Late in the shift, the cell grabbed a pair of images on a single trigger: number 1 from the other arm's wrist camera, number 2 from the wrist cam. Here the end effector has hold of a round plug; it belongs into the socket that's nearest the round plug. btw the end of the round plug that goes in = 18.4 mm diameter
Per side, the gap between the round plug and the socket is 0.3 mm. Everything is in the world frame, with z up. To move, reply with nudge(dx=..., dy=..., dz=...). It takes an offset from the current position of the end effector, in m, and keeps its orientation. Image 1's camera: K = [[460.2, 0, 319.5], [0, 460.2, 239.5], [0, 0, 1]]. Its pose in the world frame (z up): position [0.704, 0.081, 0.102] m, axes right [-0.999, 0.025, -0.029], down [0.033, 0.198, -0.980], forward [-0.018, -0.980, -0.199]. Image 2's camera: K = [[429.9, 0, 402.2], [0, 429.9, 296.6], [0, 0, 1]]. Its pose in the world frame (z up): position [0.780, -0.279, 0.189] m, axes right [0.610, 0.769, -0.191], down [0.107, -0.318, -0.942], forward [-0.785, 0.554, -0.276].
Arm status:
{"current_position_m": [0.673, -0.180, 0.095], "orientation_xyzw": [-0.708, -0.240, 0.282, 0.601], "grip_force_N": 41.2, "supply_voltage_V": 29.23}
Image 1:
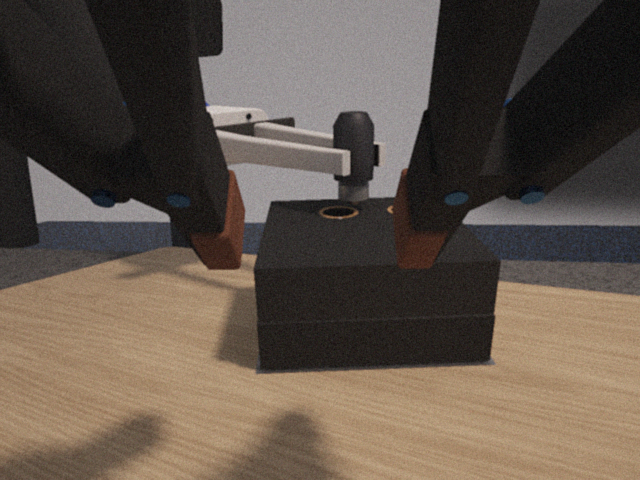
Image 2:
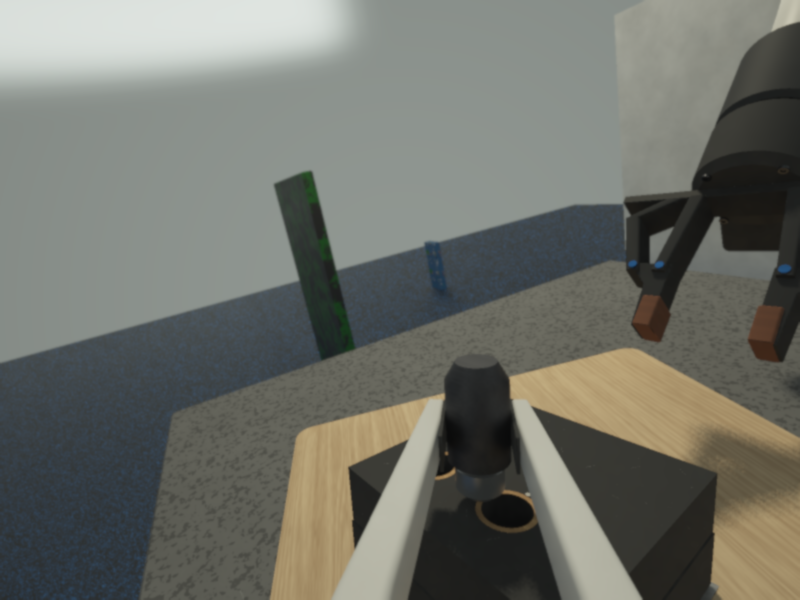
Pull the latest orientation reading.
[-0.708, -0.240, 0.282, 0.601]
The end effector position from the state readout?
[0.673, -0.180, 0.095]
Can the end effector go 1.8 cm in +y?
nudge(dx=0.000, dy=0.018, dz=0.000)
